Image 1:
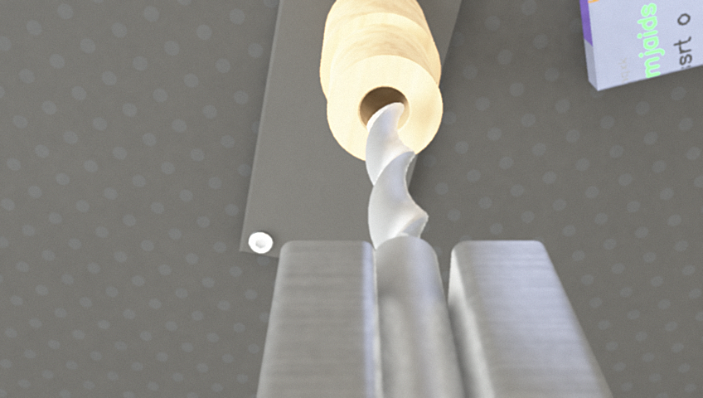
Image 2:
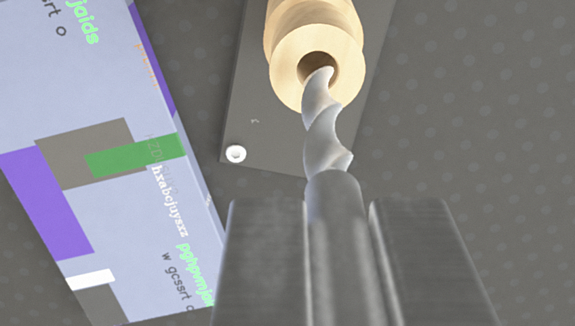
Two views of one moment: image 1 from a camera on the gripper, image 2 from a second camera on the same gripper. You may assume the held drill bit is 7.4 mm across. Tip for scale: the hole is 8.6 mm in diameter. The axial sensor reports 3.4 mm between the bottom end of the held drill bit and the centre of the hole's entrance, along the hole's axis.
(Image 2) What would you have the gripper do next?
It's lined up and straight, so slide it straight in.
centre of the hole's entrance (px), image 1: (384, 111)
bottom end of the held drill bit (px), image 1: (385, 117)
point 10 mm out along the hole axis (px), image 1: (387, 134)
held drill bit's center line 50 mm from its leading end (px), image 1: (408, 299)
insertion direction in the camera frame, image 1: [0.00, -0.47, 0.88]
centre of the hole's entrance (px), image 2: (317, 71)
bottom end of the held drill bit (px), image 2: (318, 78)
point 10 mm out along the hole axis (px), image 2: (319, 89)
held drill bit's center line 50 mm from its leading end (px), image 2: (335, 221)
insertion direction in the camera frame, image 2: [0.00, -0.48, 0.88]
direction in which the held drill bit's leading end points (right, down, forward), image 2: [0.00, -0.48, 0.88]
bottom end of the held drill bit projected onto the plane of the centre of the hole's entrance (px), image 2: (317, 72)
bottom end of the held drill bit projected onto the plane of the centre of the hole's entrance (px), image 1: (384, 109)
